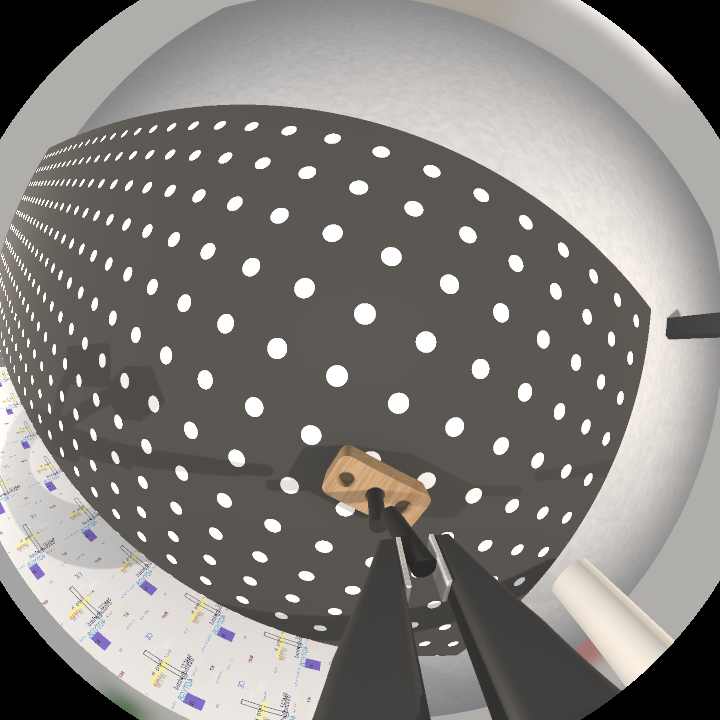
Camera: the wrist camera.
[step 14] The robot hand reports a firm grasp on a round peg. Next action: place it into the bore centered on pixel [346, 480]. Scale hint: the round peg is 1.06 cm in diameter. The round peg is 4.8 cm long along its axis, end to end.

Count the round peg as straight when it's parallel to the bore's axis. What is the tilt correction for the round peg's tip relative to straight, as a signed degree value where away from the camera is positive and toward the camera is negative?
-4.5°

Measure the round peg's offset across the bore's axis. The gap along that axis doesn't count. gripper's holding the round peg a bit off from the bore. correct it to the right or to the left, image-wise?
to the left

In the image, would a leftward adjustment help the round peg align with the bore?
Yes

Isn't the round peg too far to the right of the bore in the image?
Yes

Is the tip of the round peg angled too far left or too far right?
Too far left

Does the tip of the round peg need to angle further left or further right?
Further right

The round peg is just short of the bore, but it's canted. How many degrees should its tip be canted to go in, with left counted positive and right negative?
-10.8°
